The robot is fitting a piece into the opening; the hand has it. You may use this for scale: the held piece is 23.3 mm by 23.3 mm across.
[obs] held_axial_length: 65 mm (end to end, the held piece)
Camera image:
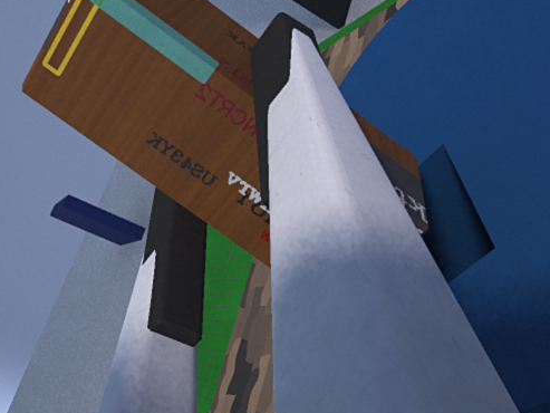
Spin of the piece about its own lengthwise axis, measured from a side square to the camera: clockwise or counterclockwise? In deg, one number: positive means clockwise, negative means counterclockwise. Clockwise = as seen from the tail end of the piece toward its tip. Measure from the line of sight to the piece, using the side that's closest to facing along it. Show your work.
Across its tip, its midline runs from (339, 268) to (422, 194)
Square to the camera, that would run from (343, 281) to (415, 184)
So it's rolled about 27° clockwise
=> 27
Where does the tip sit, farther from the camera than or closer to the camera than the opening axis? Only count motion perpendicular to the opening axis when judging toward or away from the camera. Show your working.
Tip at (379, 232), opening at (412, 235)
Gap along the axis ≈ 9.9 mm
Pushed straight in, it lands at (419, 253)
Its miss has a component of 14.5 px closer to the camera
Scale that way ≈ 3.58 px/mm
Offset = 14.5 / 3.58 = 4.1 mm
=> closer
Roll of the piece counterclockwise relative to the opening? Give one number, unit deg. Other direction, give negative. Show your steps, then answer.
Across its tip, its midline runs from (339, 268) to (422, 194)
Matched to the opening, that would run from (340, 266) to (422, 195)
So it's rolled about 2° counterclockwise
=> 2
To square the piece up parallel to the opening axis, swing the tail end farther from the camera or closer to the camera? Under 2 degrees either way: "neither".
closer
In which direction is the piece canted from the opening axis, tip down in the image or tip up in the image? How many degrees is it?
down, 9 degrees
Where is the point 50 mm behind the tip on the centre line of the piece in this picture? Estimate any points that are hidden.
(152, 67)
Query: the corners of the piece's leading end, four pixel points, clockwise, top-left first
(342, 234), (417, 164), (428, 230), (337, 308)
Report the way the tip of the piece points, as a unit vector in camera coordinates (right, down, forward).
[0.80, 0.59, 0.08]
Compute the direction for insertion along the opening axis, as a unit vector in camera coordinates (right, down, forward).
[0.84, 0.44, 0.31]
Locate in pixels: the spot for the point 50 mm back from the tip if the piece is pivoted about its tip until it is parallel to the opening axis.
(130, 106)
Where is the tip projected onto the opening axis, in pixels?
(373, 215)
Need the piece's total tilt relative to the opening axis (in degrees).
15 degrees
